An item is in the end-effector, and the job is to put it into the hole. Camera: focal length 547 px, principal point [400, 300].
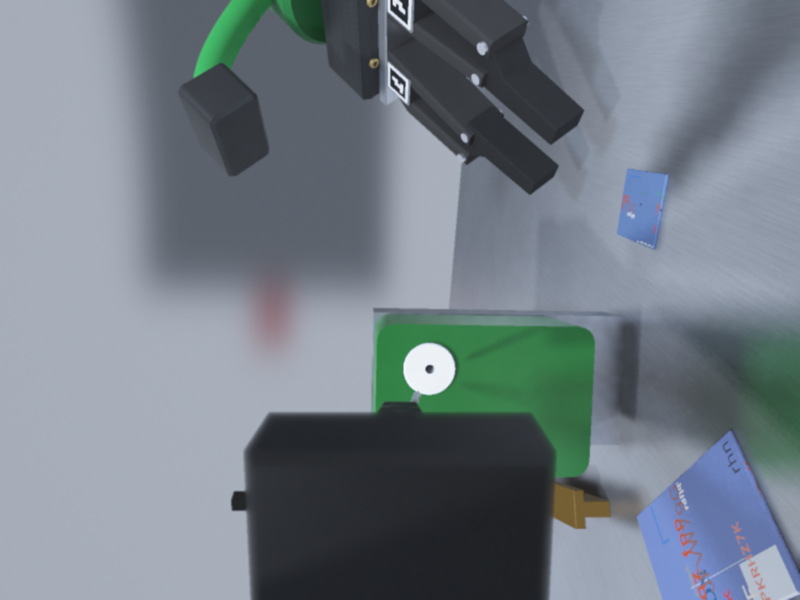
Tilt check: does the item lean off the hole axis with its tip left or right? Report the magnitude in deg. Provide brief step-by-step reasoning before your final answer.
Tip at [418, 391]
10 mm back along its center line: [414, 402]
If it were straight, that would be at [422, 399]
The difference has a component of 7.5 px left
At about 3.43 px/mm, that's 7.5 / 3.43 = 2.2 mm
Its tail end leans asin(2.2 / 10) = 13° that way, so its tip points right
Answer: Right, 13°
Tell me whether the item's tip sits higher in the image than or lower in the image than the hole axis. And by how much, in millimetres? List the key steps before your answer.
Tip at [418, 391], hole at [429, 369]
Gap along the axis ≈ 12.9 mm
Pushed straight in, it lands at [414, 381]
Its miss has a component of 12.4 px down in the image
Scale that way ≈ 2.98 px/mm
Offset = 12.4 / 2.98 = 4.2 mm
Answer: Lower, 4.2 mm
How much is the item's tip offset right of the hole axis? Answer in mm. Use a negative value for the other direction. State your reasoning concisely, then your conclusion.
Tip at [418, 391], hole at [429, 369]
Gap along the axis ≈ 12.9 mm
Pushed straight in, it lands at [414, 381]
Its miss has a component of 15.3 px left
Scale that way ≈ 3.0 px/mm
Offset = 15.3 / 3.0 = 5.1 mm
Answer: -5.1
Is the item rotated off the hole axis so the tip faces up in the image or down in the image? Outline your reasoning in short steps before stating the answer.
Tip at [418, 391]
10 mm back along its center line: [414, 402]
If it were straight, that would be at [422, 399]
The difference has a component of 3.1 px down in the image
At about 3.39 px/mm, that's 3.1 / 3.39 = 0.9 mm
Its tail end leans asin(0.9 / 10) = 5° that way, so its tip points up in the image
Answer: Up
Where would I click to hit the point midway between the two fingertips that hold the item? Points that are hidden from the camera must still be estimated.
[400, 433]
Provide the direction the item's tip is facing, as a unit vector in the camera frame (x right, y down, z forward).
[0.15, -0.16, 0.98]
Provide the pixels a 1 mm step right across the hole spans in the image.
3.0
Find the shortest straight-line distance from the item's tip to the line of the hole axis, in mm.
6.6 mm
